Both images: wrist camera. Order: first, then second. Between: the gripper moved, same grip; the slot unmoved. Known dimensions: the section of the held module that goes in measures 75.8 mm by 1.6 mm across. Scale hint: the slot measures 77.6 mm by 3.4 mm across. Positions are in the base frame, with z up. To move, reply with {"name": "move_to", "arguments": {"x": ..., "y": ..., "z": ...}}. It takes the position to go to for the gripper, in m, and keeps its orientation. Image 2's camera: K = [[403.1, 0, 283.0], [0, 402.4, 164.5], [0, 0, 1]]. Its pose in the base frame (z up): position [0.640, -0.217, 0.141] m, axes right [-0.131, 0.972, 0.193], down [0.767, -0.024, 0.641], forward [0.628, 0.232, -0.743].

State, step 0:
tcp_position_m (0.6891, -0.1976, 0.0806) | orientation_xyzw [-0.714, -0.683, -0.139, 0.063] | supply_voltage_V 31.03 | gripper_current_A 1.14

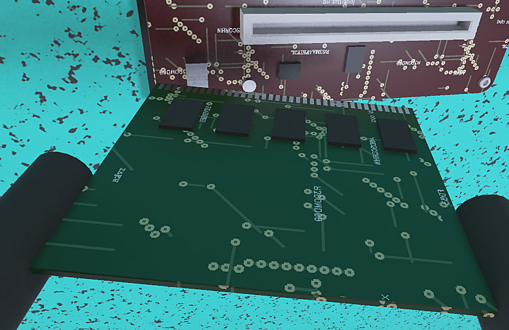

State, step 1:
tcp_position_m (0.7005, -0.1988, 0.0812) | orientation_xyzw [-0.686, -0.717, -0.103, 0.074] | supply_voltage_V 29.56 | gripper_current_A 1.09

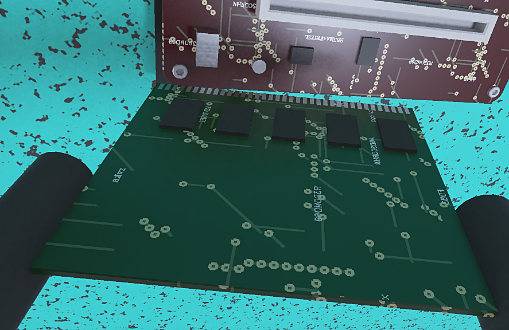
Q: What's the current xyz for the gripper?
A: (0.7005, -0.1988, 0.0812)

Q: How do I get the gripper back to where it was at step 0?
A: {"name": "move_to", "arguments": {"x": 0.6891, "y": -0.1976, "z": 0.0806}}
